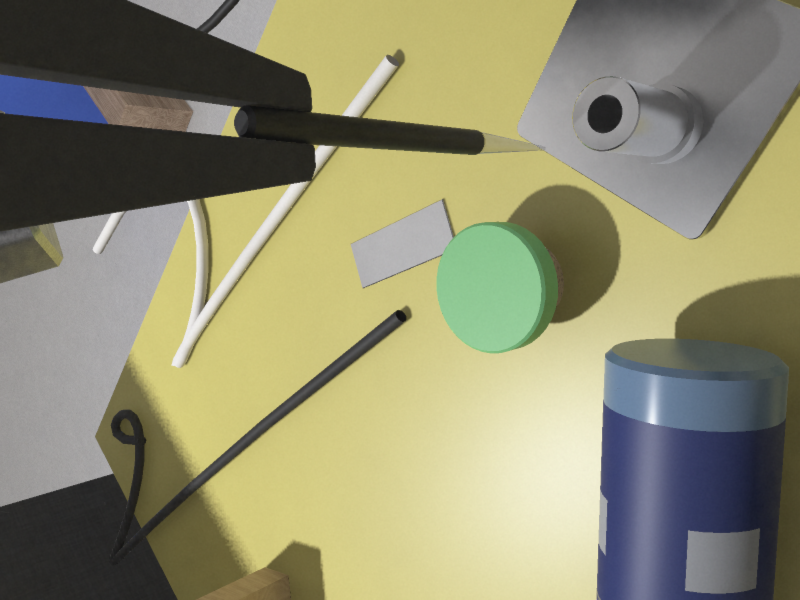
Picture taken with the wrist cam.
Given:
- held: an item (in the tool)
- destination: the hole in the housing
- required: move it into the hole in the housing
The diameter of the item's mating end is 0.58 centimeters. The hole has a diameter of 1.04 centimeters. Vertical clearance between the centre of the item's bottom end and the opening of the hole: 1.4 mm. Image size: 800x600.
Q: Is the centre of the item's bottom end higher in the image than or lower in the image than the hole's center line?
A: Lower
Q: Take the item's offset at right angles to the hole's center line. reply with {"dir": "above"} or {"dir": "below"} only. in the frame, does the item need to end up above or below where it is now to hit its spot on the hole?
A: {"dir": "above"}
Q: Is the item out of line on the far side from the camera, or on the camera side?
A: On the far side from the camera, 16.2 mm.
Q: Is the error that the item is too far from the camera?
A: Yes
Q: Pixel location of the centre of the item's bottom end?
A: [543, 148]
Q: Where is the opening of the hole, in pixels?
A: [604, 114]
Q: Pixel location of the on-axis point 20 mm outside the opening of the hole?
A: [568, 107]
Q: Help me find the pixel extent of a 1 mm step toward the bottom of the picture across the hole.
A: 3.8
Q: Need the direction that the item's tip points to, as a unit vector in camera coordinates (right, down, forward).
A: [0.66, -0.11, 0.74]
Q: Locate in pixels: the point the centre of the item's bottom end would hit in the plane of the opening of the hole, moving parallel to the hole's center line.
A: [546, 148]
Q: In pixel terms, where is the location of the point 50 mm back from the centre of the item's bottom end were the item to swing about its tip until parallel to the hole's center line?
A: [436, 137]
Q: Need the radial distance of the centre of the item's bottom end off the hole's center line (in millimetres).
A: 19.9 mm
